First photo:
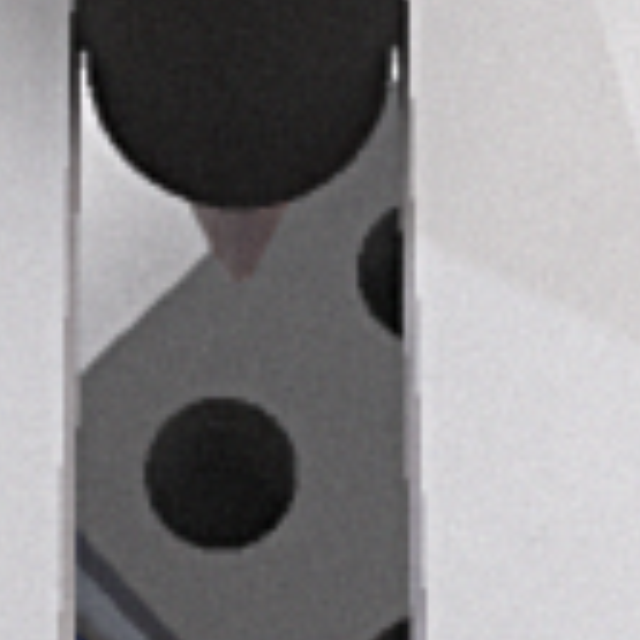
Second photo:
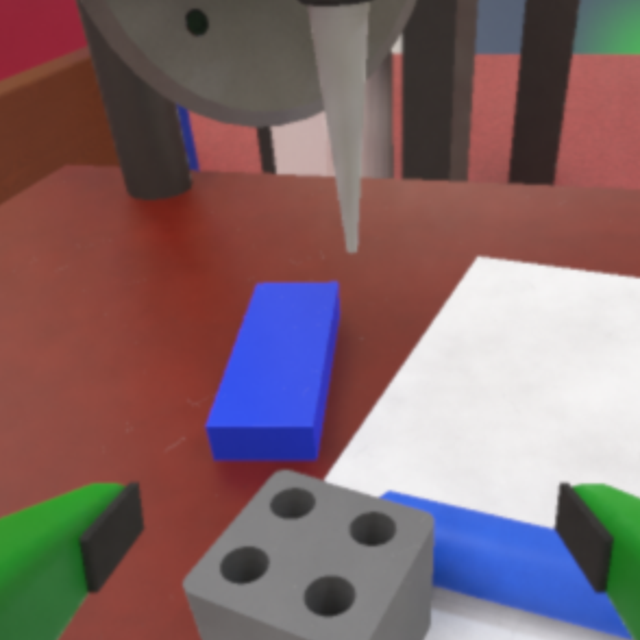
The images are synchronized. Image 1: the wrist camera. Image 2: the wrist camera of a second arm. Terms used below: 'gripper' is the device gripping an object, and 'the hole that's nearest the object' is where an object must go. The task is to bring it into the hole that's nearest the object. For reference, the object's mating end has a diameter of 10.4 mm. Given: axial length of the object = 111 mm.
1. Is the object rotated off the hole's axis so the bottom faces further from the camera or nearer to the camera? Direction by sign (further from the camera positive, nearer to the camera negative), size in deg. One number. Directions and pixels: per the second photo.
0
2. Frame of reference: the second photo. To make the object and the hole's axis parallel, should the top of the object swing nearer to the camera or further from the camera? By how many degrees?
0°
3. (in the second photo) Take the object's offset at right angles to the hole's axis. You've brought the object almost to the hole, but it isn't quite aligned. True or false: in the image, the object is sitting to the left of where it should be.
True
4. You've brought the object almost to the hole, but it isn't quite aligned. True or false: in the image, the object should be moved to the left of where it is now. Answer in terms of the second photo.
False
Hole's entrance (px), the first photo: [221, 473]
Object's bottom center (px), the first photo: [238, 266]
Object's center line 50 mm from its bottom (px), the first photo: [239, 25]
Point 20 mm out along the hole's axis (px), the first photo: [219, 437]
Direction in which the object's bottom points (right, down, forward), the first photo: [-0.02, 0.34, 0.94]
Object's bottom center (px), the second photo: [352, 250]
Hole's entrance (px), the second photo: [372, 528]
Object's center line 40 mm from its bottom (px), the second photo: [339, 23]
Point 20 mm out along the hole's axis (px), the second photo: [370, 478]
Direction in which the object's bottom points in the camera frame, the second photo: [0.05, 0.73, 0.68]
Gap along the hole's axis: 84.7 mm
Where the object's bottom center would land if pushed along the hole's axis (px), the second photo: [367, 530]
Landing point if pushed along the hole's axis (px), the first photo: [239, 473]
